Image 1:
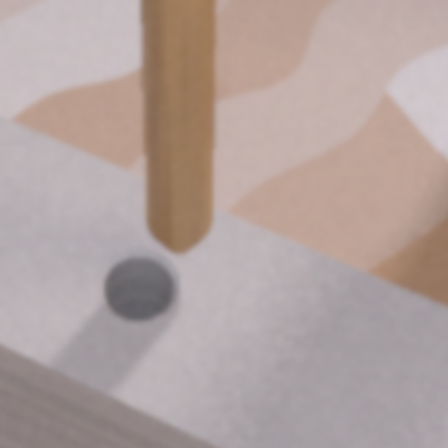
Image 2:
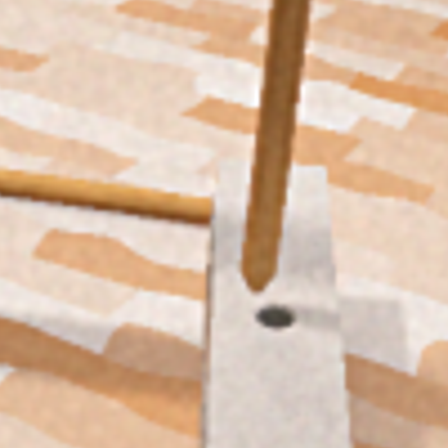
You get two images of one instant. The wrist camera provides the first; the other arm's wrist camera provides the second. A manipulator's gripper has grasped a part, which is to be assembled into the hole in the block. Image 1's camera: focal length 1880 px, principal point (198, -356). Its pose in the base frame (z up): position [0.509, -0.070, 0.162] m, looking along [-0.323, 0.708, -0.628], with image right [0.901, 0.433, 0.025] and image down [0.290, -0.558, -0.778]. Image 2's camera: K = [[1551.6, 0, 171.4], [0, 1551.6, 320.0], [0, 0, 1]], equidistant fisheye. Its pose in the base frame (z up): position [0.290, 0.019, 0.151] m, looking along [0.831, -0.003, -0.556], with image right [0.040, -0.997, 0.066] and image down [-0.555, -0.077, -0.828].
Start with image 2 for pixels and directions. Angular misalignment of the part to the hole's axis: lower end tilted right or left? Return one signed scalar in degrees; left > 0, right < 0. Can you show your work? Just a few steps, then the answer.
Lower end at (255, 288)
30 mm back along its center line: (279, 98)
If it were straight, that would be at (277, 96)
The difference has a component of 2.5 px right
At about 7.66 px/mm, that's 2.5 / 7.66 = 0.3 mm
Its tail end leans asin(0.3 / 30) = 1° that way, so its lower end points left
Answer: 1

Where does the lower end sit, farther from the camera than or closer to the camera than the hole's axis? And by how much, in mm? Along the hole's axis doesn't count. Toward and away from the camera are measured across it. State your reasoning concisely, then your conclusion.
Image 2: lower end at (255, 288), hole at (275, 315)
Image 1: lower end at (179, 242), hole at (138, 285)
Let g be the gap along the axis, d the offset away from image 2's camera, and s the offset to the right in image 2
s ≈ -3.2 mm
In image 2 it looks 3.4 mm out along the axis: 0.84 g + 0.55 d = 3.4
In image 1 it looks 3.1 mm across the axis (right is positive): 0.86 d - 0.51 s = 3.1
Solving: g = 2.9 mm, d = 1.7 mm
Answer: farther, 1.7 mm

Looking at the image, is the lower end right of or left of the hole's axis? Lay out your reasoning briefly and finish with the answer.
Lower end at (255, 288), hole at (275, 315)
Gap along the axis ≈ 3.0 mm
Pushed straight in, it lands at (253, 306)
Its miss has a component of 22.6 px left
Scale that way ≈ 7.09 px/mm
Offset = 22.6 / 7.09 = 3.2 mm
Answer: left

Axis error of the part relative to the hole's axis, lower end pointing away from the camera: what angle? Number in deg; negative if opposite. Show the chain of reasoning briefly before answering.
If it were straight, the part would be seen about 58° from end-on
It's seen about 57° from end-on
Its tail end leans 58 - 57 = 1° closer to the camera, so its lower end points farther from the camera
Answer: 1
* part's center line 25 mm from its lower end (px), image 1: (178, 33)
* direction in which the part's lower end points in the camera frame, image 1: [0.00, 0.78, 0.63]
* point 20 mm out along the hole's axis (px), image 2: (290, 191)
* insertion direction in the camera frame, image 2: [-0.07, 0.83, 0.56]
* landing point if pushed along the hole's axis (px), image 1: (178, 264)

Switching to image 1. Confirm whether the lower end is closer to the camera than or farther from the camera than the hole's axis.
farther

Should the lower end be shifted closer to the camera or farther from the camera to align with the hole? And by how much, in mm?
closer, 1.9 mm
